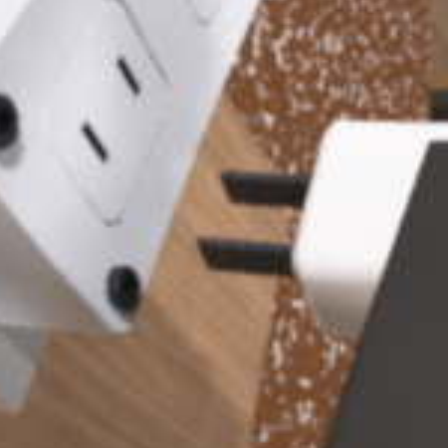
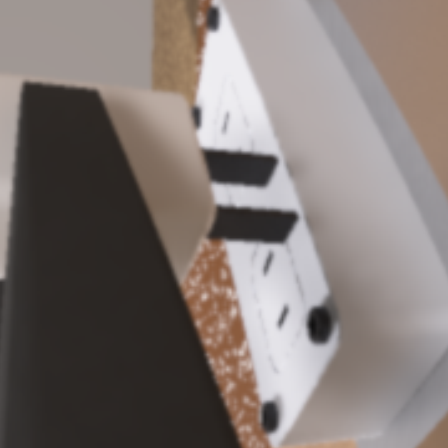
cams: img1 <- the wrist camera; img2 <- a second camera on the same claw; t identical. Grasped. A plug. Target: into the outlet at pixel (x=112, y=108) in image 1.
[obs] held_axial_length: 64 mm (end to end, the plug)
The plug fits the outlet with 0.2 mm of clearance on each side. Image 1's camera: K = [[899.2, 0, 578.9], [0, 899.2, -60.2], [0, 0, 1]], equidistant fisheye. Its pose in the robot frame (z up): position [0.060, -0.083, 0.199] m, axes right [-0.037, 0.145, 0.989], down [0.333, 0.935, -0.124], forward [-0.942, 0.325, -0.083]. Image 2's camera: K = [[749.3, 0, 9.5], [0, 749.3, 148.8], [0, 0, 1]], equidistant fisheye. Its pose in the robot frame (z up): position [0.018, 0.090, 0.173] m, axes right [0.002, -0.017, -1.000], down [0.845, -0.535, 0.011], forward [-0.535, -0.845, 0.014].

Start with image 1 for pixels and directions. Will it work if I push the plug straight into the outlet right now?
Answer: Not yet. Tilt the plug's back end 6° up in the image and 6° towards the camera, pivoting on its leading end. Move the plug 16.0 mm up in the image and 17.9 mm towards the camera. Then slide it straight in.
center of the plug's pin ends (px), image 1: [213, 219]
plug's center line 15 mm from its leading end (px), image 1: [308, 226]
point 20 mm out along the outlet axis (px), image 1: [240, 99]
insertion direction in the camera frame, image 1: [-0.99, 0.12, 0.08]
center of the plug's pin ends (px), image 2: [282, 199]
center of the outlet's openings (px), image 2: [275, 289]
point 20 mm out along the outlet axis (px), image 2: [171, 294]
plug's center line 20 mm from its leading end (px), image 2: [168, 188]
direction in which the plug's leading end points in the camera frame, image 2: [0.99, 0.10, 0.09]
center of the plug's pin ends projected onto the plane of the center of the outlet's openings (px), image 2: [308, 198]
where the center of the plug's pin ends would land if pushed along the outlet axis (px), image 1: [187, 219]

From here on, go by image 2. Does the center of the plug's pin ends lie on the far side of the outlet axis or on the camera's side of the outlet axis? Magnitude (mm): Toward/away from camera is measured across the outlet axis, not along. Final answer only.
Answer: 18.2 mm to the camera's side

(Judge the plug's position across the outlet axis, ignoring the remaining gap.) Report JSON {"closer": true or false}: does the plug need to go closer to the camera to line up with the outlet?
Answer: {"closer": false}
